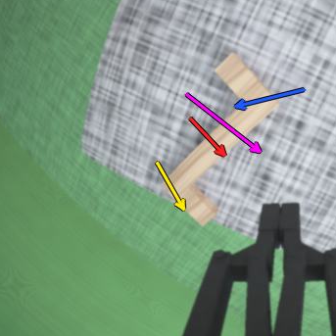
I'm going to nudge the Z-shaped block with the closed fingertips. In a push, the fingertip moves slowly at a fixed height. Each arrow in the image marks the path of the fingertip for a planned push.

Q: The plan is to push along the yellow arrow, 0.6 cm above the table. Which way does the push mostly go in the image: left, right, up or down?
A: down

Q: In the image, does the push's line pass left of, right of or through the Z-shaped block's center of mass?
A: Left of it

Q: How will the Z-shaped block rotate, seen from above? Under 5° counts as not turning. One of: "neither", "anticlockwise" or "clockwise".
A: anticlockwise
